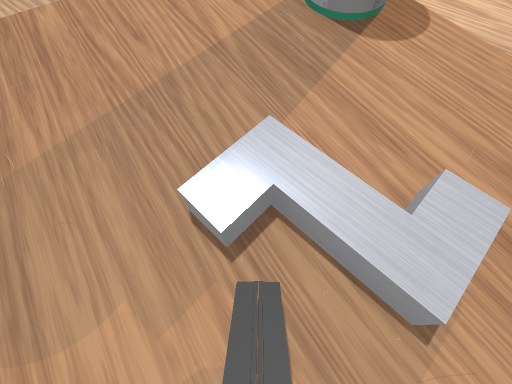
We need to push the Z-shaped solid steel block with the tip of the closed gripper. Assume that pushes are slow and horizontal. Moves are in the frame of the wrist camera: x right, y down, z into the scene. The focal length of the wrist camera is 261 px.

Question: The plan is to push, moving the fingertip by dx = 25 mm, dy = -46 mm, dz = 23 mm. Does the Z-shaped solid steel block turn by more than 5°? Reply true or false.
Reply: true

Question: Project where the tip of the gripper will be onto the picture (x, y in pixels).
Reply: (312, 172)

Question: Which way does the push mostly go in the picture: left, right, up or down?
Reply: up
